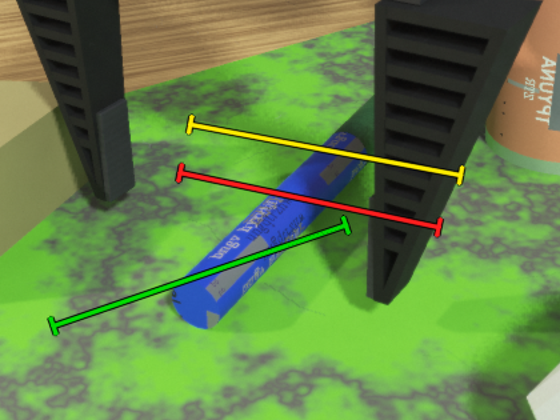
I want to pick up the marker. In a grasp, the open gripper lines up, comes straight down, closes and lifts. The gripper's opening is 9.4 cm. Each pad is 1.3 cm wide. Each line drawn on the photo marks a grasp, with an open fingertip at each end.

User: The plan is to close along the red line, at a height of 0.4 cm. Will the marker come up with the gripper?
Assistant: Yes.
